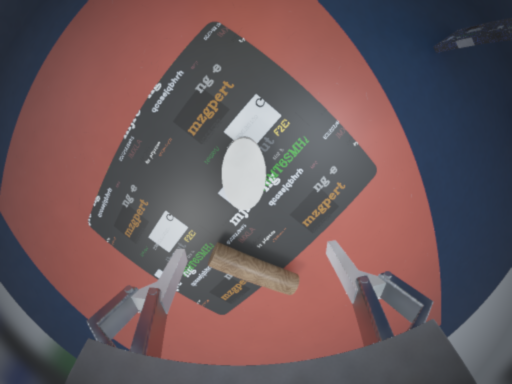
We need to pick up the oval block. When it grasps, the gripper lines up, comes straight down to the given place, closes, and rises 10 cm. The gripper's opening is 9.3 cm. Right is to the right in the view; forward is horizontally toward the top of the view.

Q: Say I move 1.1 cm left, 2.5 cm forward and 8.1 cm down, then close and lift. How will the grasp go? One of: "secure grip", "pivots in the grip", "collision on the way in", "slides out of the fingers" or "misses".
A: misses

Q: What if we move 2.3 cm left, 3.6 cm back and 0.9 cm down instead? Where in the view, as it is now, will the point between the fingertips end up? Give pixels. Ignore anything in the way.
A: [226, 283]

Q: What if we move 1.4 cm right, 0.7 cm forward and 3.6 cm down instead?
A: [273, 218]

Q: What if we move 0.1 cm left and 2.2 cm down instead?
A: [253, 236]

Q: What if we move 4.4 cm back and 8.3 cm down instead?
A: [254, 241]
